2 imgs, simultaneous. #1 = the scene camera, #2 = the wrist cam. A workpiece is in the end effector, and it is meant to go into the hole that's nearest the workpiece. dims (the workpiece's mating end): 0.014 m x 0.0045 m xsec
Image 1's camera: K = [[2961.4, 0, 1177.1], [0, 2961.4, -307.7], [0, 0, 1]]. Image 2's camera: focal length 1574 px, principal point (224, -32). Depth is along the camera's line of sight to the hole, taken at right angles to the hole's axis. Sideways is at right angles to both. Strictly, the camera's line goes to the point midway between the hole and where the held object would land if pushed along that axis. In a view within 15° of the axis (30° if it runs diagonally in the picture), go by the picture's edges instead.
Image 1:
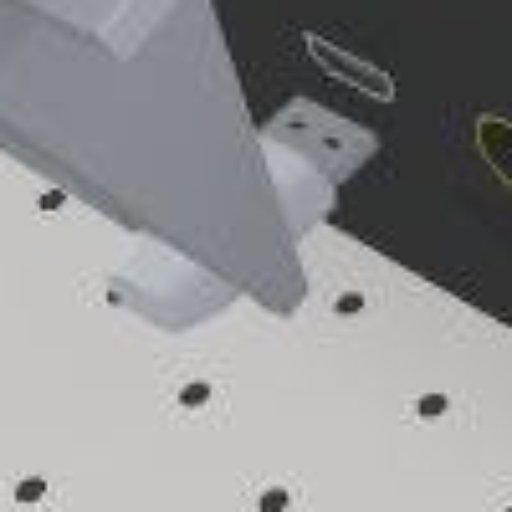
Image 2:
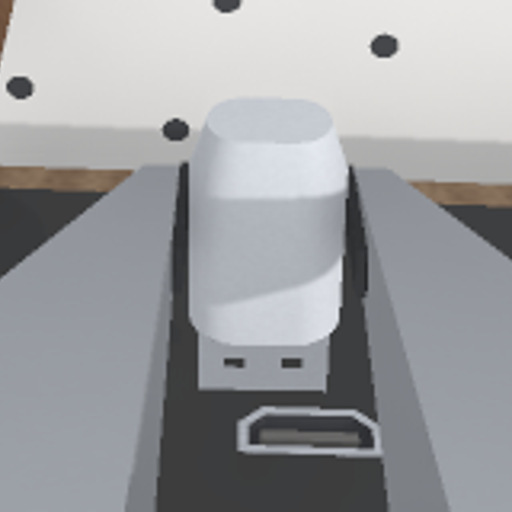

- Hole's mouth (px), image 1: (351, 70)
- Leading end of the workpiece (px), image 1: (341, 124)
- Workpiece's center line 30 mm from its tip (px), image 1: (173, 277)
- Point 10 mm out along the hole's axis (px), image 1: (296, 116)
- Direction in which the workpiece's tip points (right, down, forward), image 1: [0.53, -0.55, 0.65]
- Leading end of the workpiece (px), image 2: (262, 376)
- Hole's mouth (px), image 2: (310, 431)
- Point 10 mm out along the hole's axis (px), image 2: (316, 366)
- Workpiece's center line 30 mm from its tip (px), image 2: (268, 159)
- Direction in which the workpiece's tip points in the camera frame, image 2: [-0.01, 0.86, 0.50]
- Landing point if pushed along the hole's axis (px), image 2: (258, 425)
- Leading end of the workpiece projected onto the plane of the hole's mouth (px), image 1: (382, 89)
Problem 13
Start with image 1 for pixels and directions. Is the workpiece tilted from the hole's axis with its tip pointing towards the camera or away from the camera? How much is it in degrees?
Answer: Away, 1°
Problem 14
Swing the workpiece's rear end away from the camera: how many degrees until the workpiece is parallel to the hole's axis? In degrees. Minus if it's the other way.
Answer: 1
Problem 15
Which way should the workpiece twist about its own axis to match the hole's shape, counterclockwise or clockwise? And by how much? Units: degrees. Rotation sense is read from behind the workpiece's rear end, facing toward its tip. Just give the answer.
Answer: 0°
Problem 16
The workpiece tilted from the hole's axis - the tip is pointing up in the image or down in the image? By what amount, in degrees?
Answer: Up, 2°
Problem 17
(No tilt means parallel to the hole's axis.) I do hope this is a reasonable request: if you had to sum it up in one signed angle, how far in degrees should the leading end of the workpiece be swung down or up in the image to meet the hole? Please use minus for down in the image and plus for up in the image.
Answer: -2°
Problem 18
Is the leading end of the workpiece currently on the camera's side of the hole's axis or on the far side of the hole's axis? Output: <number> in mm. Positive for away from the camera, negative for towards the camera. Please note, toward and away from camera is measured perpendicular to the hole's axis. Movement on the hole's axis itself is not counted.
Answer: -3.5
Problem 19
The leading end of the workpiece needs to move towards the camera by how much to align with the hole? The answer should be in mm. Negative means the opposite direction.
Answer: -3.5
